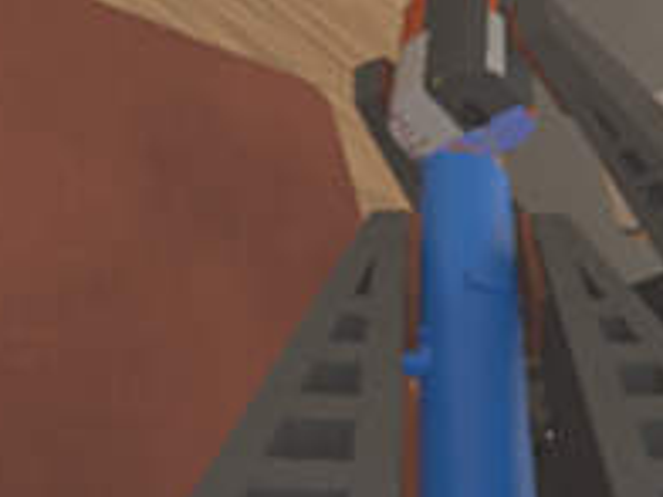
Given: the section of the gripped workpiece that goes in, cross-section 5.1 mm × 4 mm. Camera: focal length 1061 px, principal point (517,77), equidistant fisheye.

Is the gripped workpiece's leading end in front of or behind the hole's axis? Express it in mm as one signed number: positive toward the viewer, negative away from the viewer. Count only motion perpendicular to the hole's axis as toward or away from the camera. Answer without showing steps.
-1.3
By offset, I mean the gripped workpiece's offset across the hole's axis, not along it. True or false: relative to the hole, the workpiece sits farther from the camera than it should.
True
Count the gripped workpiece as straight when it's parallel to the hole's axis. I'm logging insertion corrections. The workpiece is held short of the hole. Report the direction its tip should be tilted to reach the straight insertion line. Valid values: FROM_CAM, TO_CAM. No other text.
TO_CAM
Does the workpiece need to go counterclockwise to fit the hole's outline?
No
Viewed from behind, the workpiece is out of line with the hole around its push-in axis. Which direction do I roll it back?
Clockwise
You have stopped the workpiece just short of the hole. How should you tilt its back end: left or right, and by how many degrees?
Left, 3°
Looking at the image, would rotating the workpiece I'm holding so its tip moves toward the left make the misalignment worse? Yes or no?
Yes
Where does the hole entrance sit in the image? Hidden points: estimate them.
(475,115)
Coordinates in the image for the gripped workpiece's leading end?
(464,152)
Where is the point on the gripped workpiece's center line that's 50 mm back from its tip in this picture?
(474,439)
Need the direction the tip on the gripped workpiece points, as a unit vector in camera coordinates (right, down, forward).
[-0.06, -0.58, 0.81]
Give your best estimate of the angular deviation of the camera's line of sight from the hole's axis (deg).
40°
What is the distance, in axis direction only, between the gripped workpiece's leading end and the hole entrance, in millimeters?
6.8 mm
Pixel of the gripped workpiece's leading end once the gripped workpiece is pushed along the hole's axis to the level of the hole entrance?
(465,121)
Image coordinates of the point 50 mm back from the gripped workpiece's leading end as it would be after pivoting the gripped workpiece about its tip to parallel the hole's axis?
(449,450)
